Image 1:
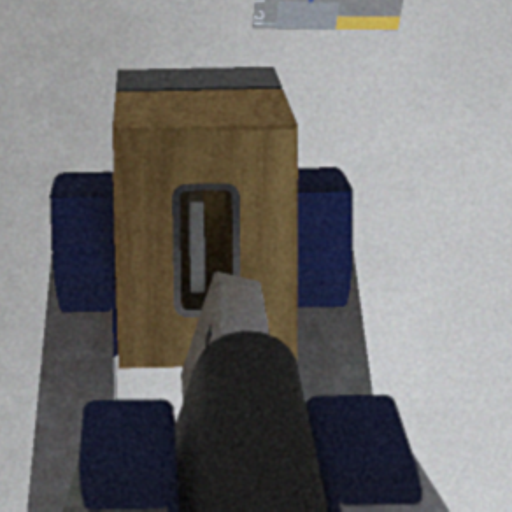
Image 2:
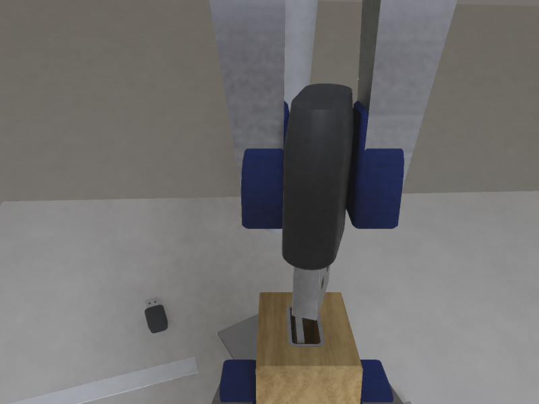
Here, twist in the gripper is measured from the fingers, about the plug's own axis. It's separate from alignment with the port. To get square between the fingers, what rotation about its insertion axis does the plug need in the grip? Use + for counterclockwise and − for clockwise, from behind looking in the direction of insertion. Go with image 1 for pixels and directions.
16°
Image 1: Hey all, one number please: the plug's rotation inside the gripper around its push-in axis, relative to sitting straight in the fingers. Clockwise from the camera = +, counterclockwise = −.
16°
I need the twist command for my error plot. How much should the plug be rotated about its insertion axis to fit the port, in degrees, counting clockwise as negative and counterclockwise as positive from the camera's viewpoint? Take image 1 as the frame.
16°
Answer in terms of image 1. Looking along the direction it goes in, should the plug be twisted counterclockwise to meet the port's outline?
Yes.
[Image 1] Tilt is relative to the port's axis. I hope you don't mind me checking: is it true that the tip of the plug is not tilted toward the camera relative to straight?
No
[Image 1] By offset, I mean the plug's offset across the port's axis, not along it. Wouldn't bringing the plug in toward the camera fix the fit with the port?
Yes
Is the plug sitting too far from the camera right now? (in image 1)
Yes
